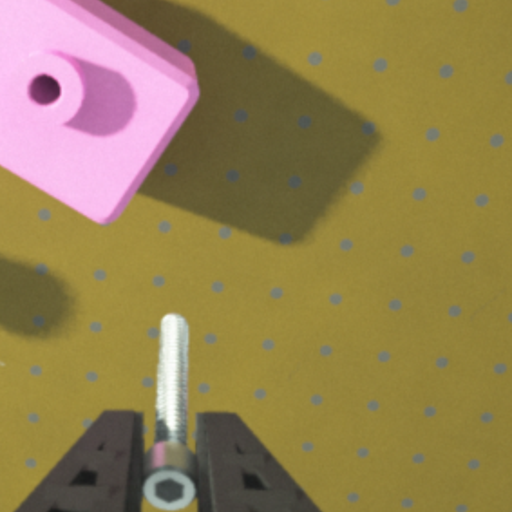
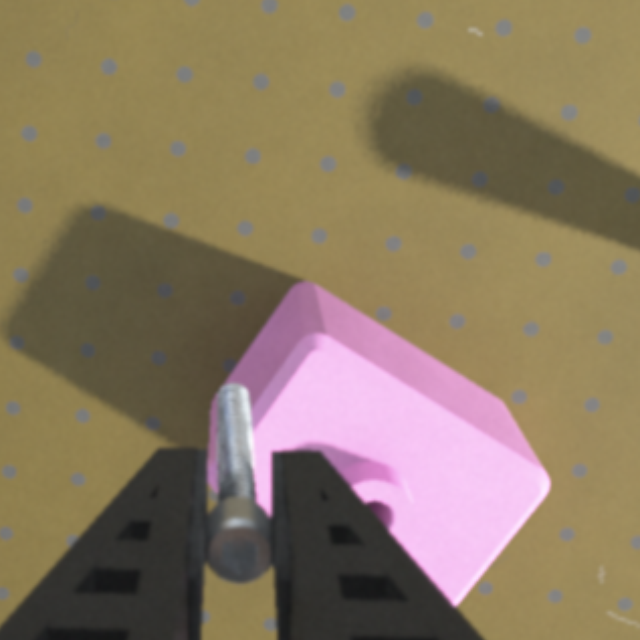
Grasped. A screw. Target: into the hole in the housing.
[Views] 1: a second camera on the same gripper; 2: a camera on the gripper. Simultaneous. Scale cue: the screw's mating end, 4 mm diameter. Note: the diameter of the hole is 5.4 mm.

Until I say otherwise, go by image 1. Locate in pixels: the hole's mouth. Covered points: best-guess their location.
(45, 90)

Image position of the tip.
(174, 324)

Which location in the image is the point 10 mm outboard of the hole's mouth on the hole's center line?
(33, 104)

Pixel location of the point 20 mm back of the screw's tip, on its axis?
(171, 421)

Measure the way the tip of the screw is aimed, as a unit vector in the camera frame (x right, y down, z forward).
[0.07, -0.33, 0.94]

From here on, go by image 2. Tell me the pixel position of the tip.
(233, 397)

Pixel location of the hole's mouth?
(374, 517)

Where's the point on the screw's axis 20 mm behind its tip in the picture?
(236, 488)

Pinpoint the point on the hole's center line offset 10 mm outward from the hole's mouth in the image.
(385, 563)

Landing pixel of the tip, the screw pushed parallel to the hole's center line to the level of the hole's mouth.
(234, 325)

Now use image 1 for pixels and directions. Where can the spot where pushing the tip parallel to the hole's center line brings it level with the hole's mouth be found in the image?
(173, 261)

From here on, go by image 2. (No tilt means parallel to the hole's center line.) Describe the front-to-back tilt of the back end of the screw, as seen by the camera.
Leaning toward the camera

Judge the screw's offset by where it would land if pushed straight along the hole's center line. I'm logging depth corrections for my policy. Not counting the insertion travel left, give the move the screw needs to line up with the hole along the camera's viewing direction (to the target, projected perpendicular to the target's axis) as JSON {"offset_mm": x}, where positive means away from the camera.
{"offset_mm": 33.8}

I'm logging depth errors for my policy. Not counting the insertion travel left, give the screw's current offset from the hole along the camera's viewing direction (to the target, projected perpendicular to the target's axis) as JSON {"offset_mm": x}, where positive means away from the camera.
{"offset_mm": -33.8}

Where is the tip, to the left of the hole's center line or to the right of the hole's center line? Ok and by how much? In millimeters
16.7 mm left

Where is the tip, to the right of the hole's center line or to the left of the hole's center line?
Left

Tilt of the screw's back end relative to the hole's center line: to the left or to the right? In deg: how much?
2° right
